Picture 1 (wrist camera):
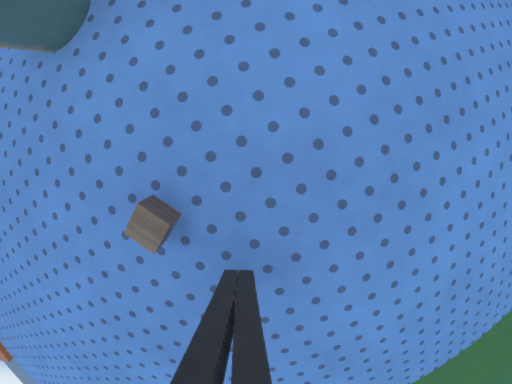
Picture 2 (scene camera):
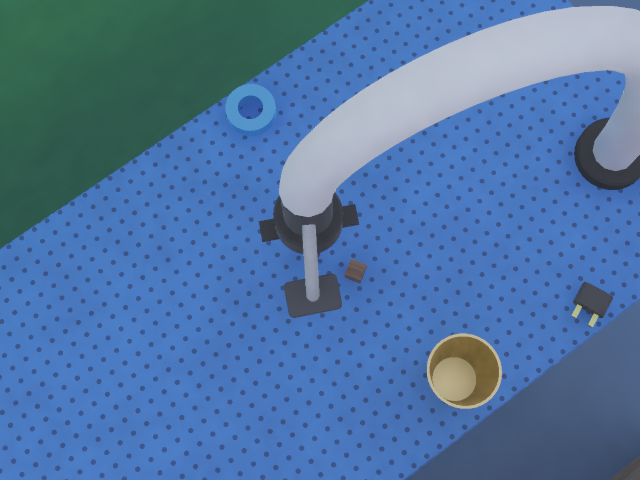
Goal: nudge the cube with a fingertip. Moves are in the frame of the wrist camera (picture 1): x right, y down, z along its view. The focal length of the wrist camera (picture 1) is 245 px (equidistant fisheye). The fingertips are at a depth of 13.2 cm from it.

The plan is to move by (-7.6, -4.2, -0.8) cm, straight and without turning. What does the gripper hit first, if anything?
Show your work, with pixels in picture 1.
Path of the gripper's tip: (239, 284) to (107, 209)
Height above the table: 1.3 cm to 1.3 cm
After 3.7 cm, a finger hits the cube at (159, 242).
Answer: The cube
